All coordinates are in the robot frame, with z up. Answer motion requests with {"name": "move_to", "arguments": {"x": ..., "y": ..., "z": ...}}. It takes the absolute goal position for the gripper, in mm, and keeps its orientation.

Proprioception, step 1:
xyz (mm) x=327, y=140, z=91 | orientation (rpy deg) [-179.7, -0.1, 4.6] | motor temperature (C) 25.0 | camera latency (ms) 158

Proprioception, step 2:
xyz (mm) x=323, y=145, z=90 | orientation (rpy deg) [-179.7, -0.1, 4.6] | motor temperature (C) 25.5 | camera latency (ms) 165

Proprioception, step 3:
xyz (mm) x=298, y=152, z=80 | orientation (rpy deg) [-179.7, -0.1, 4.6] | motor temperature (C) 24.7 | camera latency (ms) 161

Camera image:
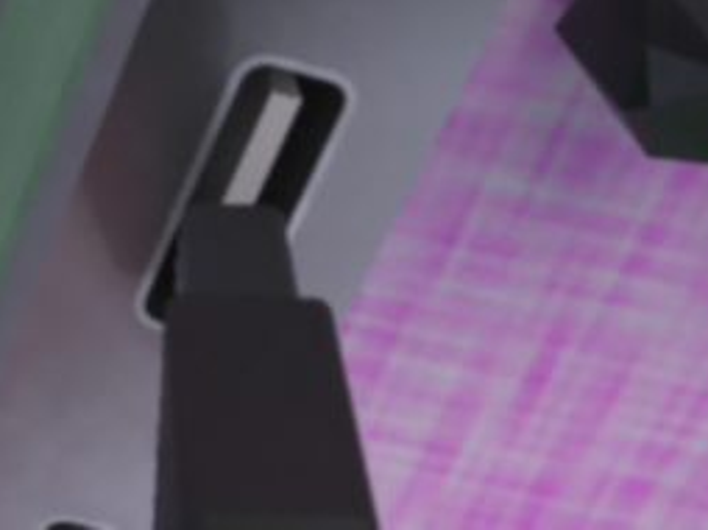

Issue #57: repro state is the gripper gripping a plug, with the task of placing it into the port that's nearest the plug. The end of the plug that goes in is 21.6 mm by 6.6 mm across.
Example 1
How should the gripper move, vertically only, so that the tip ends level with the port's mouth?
{"name": "move_to", "arguments": {"x": 298, "y": 152, "z": 74}}
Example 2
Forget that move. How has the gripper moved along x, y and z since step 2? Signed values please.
x=-25, y=7, z=-10
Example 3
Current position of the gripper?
x=298, y=152, z=80
